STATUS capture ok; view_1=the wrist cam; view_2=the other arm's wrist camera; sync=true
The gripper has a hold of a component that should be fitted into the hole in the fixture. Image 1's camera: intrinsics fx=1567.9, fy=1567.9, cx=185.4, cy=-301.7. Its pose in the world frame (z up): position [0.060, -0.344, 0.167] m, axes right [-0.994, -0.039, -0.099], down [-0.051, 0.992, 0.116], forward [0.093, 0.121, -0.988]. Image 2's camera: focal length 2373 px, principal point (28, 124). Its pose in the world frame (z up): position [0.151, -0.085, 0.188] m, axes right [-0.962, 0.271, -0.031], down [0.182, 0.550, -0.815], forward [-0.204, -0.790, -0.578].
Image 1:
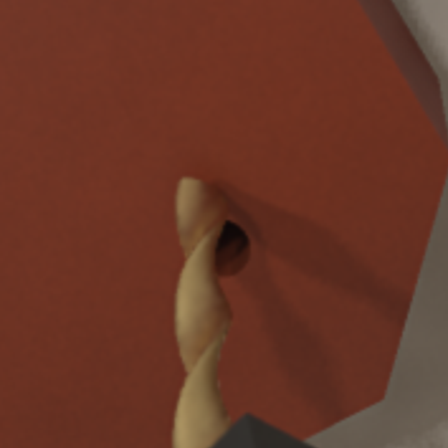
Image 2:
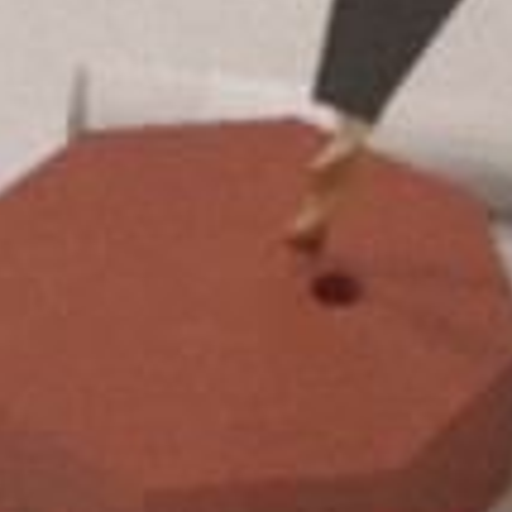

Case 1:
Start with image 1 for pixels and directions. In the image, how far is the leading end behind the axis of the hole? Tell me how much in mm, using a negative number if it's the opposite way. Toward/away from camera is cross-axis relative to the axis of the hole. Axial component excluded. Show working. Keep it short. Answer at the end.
Image 1: leading end at (202, 191), hole at (220, 248)
Image 2: leading end at (300, 245), hole at (337, 289)
Let g be the gap along the axis, d the offset away from image 1's camera, and s the offset to the right in image 1
s ≈ -2.7 mm
In image 1 it looks -4.8 mm out along the axis: 0.44 g + 0.9 d + 0.02 s = -4.8
In image 2 it looks 4.6 mm out along the axis: 0.77 g - 0.61 d + 0.18 s = 4.6
Solving: g = 1.7 mm, d = -6.1 mm
=> -6.1

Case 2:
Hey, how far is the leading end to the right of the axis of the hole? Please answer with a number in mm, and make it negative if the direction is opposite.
-2.7

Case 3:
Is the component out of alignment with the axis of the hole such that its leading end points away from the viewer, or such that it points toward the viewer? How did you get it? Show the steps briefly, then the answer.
Leading end at (202, 191)
20 mm back along its center line: (204, 359)
If it were straight, that would be at (180, 293)
The difference has a component of 66.0 px away from the viewer
At about 11.13 px/mm, that's 66.0 / 11.13 = 5.9 mm
Its back end leans asin(5.9 / 20) = 17° that way, so its leading end points toward the viewer
=> toward
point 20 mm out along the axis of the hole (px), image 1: (202, 356)
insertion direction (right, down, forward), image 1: [0.10, -0.12, 0.99]
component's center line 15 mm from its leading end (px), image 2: (335, 164)
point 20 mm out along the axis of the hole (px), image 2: (345, 142)
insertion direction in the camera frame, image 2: [0.03, 0.82, 0.58]
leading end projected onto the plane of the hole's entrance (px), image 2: (300, 257)
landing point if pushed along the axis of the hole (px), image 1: (203, 183)

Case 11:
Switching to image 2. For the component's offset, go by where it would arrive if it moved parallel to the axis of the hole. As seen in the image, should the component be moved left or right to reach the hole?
Right
